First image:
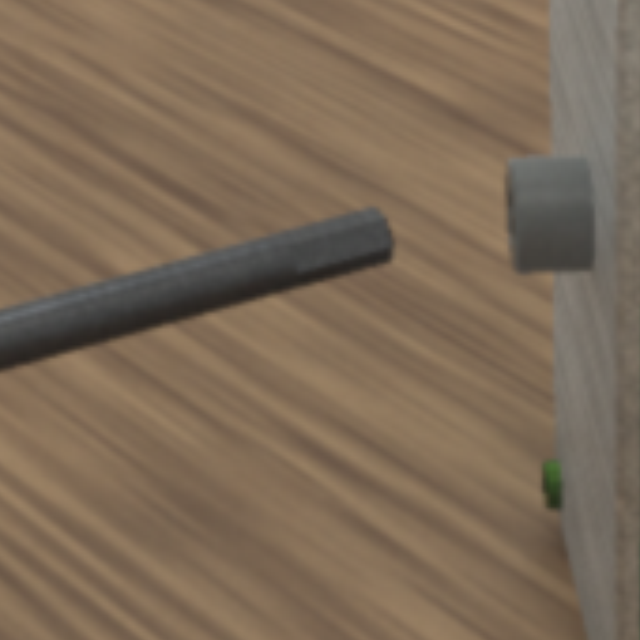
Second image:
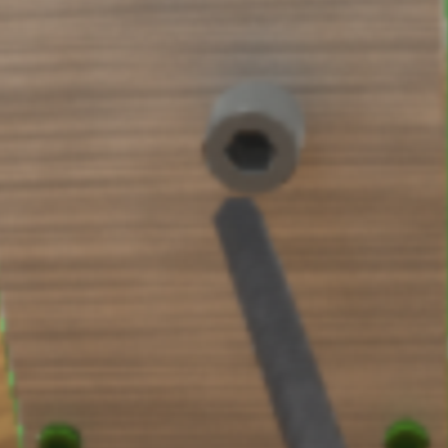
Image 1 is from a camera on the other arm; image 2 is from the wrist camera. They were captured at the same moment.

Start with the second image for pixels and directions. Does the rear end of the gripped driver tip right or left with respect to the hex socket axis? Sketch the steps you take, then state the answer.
Tip at (236, 214)
30 mm back along its center line: (295, 388)
If it were straight, that would be at (203, 363)
The difference has a component of 96.1 px right
At about 10.6 px/mm, that's 96.1 / 10.6 = 9.1 mm
Its rear end leans asin(9.1 / 30) = 18° that way, so its tip points left
Answer: right
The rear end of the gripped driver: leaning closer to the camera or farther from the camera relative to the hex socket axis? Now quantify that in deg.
farther, 3°
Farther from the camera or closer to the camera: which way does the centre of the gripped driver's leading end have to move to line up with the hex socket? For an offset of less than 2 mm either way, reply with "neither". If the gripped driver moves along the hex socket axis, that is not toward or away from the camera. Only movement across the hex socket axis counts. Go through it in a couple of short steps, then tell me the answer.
The second image: tip at (236, 214), hex socket at (250, 153)
The first image: tip at (386, 233), hex socket at (510, 216)
Let g be the gap along the axis, d the offset away from the second image's camera, and s the offset to the right in the second image
s ≈ 0.0 mm
In the second image it looks 6.7 mm out along the axis: 0.45 g + 0.89 d = 6.7
In the first image it looks 12.0 mm out along the axis: 1.0 g + 0.05 d - 0.07 s = 12.0
Solving: g = 11.9 mm, d = 1.5 mm
Answer: neither
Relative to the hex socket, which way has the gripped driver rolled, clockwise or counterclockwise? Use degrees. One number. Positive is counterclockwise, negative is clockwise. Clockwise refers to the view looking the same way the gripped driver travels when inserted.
-6
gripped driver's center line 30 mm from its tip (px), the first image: (83, 317)
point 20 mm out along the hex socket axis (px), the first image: (301, 223)
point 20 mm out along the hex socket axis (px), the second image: (231, 237)
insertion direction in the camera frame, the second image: [0.00, -0.65, 0.76]
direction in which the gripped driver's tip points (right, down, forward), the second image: [-0.28, -0.71, 0.64]
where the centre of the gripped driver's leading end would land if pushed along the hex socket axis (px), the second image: (248, 164)
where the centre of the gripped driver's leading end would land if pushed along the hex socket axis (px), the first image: (510, 229)
